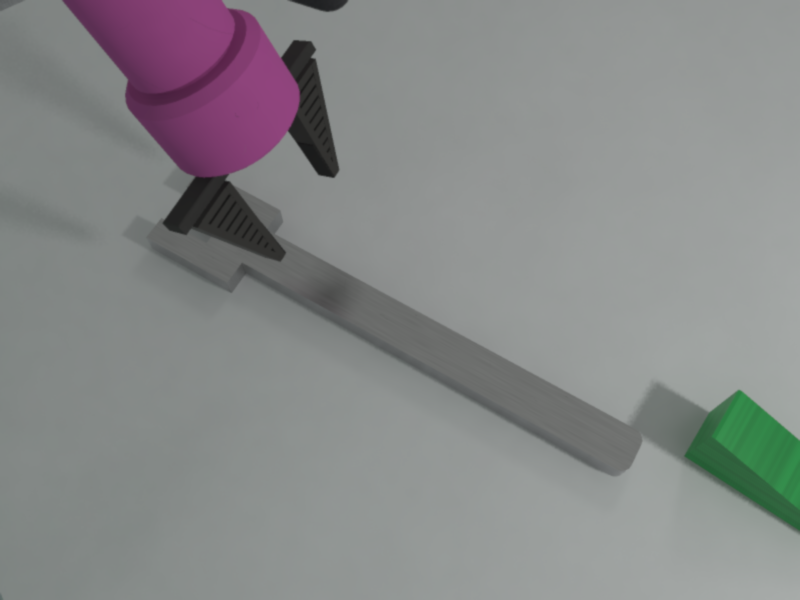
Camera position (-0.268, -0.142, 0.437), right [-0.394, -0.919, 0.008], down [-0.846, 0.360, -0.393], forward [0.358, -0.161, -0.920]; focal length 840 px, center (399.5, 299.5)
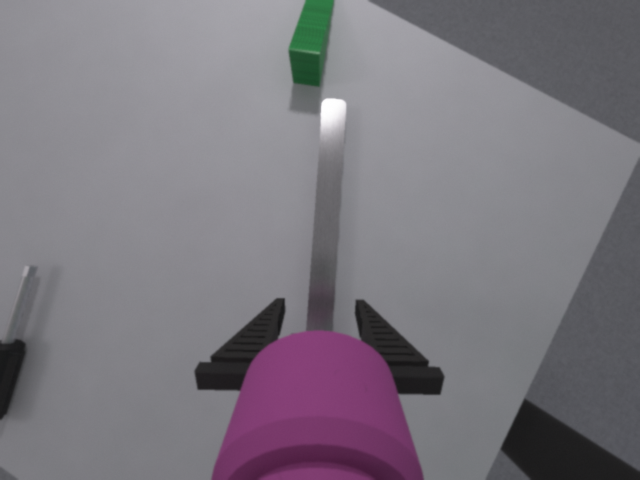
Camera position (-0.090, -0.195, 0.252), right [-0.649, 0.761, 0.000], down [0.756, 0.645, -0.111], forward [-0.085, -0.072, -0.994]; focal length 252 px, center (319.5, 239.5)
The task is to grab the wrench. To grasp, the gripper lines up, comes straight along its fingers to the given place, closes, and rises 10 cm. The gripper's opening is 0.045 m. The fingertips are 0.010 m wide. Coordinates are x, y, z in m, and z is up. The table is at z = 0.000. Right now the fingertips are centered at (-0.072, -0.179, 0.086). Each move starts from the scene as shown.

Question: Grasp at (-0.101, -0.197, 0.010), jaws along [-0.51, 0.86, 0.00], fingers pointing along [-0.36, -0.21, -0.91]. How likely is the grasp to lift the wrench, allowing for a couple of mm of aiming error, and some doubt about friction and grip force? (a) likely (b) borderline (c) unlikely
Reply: b

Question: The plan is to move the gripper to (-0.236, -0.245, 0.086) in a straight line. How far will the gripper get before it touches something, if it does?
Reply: All the way

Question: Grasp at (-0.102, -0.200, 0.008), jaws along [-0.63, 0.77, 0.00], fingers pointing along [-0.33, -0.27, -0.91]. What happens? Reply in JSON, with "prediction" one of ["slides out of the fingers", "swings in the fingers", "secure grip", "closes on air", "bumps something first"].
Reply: {"prediction": "secure grip"}

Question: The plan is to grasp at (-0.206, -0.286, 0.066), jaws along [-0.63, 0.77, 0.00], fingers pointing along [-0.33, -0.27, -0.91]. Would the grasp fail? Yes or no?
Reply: Yes

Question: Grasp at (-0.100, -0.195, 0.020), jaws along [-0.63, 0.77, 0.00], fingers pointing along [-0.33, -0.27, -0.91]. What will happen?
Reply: The fingers miss it, and close on air.

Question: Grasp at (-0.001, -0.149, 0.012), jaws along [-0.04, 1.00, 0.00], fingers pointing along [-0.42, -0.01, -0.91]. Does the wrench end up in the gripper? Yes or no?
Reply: No

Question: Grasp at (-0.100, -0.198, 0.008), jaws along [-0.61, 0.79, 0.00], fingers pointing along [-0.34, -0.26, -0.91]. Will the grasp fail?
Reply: No.

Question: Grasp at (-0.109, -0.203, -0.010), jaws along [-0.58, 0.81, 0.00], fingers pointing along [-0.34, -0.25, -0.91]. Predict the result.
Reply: A finger hits the table on the way in.

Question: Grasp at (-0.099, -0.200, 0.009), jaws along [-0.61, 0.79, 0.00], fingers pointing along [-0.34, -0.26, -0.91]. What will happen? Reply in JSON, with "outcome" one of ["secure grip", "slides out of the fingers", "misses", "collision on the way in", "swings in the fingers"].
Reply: {"outcome": "secure grip"}

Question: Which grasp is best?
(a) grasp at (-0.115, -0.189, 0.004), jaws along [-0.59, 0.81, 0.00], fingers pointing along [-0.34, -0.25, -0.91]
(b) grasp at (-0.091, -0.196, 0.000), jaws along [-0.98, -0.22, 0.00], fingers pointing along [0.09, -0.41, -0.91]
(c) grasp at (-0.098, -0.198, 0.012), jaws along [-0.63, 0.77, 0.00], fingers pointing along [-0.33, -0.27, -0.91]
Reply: (c)
